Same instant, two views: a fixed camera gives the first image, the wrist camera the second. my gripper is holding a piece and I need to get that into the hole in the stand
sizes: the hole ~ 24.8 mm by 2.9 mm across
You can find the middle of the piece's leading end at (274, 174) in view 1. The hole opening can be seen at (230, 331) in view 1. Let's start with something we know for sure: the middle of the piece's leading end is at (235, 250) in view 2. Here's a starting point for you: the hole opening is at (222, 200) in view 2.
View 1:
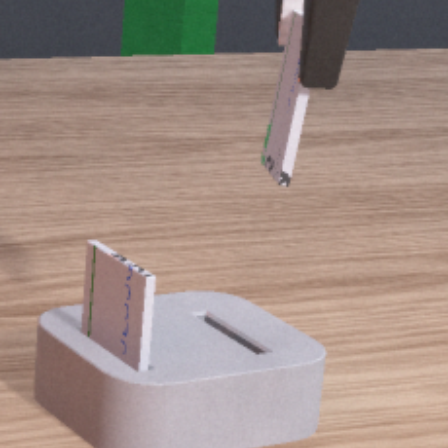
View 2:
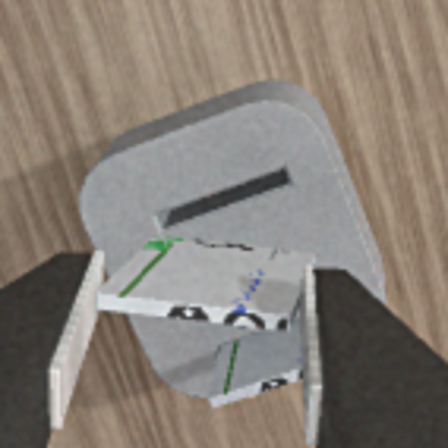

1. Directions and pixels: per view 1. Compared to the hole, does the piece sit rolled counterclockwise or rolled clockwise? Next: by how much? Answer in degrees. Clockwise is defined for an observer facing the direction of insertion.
clockwise, 26°
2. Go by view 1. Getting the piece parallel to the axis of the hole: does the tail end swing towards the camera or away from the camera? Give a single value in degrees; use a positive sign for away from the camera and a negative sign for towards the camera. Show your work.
Leading end at (274, 174)
20 mm back along its center line: (295, 76)
If it were straight, that would be at (283, 76)
The difference has a component of 2.2 px away from the camera
At about 1.08 px/mm, that's 2.2 / 1.08 = 2.0 mm
Its tail end leans asin(2.0 / 20) = 6° that way, so its leading end points towards the camera
=> -6
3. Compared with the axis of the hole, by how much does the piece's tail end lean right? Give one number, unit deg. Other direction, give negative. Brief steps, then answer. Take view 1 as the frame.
Leading end at (274, 174)
20 mm back along its center line: (295, 76)
If it were straight, that would be at (283, 76)
The difference has a component of 11.2 px right
At about 5.07 px/mm, that's 11.2 / 5.07 = 2.2 mm
Its tail end leans asin(2.2 / 20) = 6° that way, so its leading end points left
=> 6
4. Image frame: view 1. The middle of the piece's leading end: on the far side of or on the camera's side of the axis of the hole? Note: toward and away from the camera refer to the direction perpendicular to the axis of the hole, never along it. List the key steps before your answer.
View 1: leading end at (274, 174), hole at (230, 331)
View 2: leading end at (235, 250), hole at (222, 200)
Let g be the gap along the axis, d the offset away from view 1's camera, and s the offset to the right in view 1
s ≈ 5.7 mm
In view 1 it looks 32.3 mm out along the axis: 0.94 g + 0.34 d = 32.3
In view 2 it looks 4.1 mm across the axis (right is positive): -1.0 d - 0.08 s = 4.1
Solving: g = 36.0 mm, d = -4.6 mm
=> camera's side
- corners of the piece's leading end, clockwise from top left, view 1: (260, 162), (270, 164), (288, 187), (278, 185)
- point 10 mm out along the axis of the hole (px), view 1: (235, 286)
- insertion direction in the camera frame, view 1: [-0.07, 0.94, 0.34]
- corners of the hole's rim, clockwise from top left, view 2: (155, 216), (284, 169), (290, 184), (162, 230)
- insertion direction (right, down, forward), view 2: [0.02, -0.43, 0.90]
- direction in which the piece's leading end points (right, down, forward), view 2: [0.09, -0.30, 0.95]
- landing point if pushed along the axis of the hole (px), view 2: (254, 176)
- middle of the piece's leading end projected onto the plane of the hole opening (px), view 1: (257, 341)
